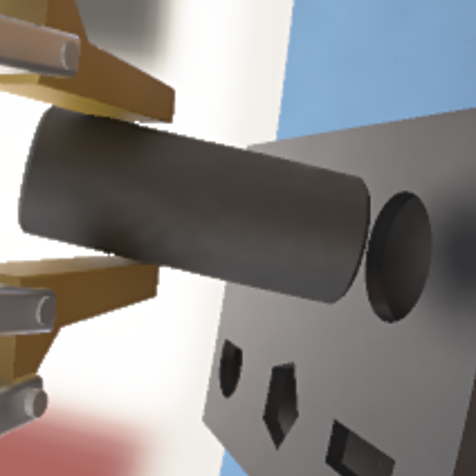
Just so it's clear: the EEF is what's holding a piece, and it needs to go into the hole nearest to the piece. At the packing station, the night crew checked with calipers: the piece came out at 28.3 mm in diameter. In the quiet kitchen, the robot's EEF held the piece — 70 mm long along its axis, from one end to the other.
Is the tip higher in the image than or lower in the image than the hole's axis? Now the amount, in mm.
Higher, 1.9 mm
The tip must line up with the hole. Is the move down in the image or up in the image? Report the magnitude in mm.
Down, 1.9 mm
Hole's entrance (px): (396, 256)
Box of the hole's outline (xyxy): [365, 191, 431, 323]
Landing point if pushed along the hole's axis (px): (400, 249)
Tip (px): (349, 241)
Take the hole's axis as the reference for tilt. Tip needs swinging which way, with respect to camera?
Away from the camera.
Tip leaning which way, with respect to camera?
Toward the camera.
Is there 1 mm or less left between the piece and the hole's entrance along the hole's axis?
No
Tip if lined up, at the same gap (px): (344, 249)
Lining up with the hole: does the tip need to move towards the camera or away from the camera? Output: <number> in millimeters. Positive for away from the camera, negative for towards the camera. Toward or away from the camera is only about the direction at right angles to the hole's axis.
1.5
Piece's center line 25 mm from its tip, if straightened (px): (241, 225)
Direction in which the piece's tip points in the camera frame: [0.97, 0.23, -0.02]
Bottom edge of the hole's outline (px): (385, 322)
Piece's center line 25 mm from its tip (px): (239, 216)
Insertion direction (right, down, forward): [0.98, 0.16, 0.15]
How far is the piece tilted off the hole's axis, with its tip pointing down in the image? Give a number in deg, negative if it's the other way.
4.5
